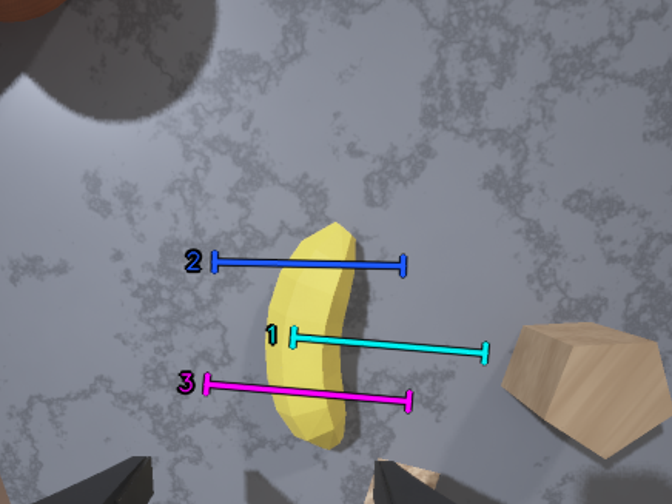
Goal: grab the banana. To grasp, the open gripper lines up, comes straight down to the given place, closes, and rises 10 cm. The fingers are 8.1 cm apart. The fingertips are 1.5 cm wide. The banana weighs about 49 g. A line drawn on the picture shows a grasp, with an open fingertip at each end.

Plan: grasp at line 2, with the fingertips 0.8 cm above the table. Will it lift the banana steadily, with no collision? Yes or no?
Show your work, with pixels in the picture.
Open fingertips: [214, 261] and [403, 265]
Way in: clear.
The fingers overlap it by 1.9 cm from their tips.
Width at the pads: 3.1 cm
Once gripped, the pads press on it about 5° from head-on.
Weight: about 49 g
Center of mass: [310, 344], 3.4 cm horizontally from the middle of where it's gripped
The pads can hold that.
Answer: Yes
